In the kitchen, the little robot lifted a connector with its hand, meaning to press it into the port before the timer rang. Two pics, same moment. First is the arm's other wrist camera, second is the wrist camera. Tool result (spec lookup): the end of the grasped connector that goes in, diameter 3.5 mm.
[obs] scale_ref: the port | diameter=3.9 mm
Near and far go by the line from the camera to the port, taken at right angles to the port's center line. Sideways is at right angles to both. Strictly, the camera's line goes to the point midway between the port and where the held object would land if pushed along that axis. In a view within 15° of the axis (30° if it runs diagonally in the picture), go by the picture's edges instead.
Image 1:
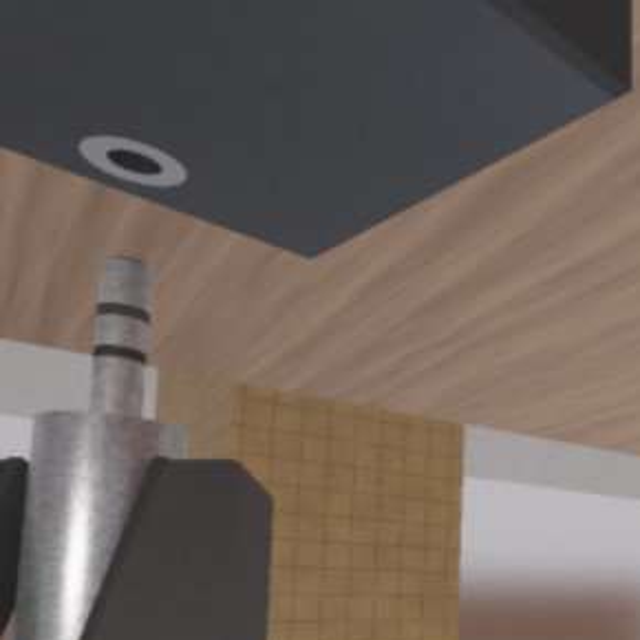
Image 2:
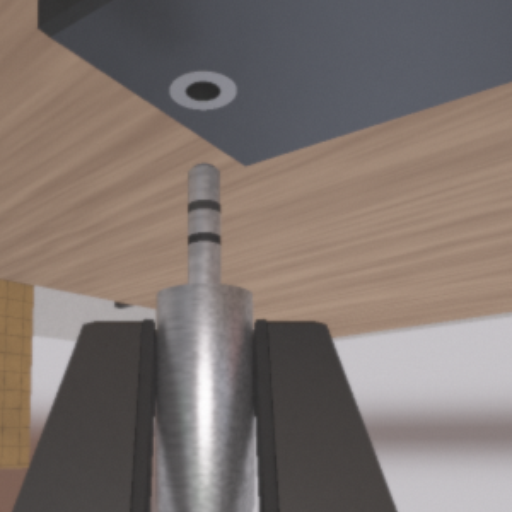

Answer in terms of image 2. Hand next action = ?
It's lined up and straight, so push it straight in.
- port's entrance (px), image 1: [134, 162]
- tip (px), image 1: [128, 261]
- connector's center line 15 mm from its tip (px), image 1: [113, 438]
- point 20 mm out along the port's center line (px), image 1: [115, 393]
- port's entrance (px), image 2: [203, 91]
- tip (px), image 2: [204, 168]
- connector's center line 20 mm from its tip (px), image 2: [204, 352]
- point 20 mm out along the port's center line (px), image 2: [203, 270]
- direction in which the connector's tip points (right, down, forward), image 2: [0.00, -0.99, 0.11]
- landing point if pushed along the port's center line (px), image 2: [203, 91]
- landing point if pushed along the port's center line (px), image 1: [136, 162]
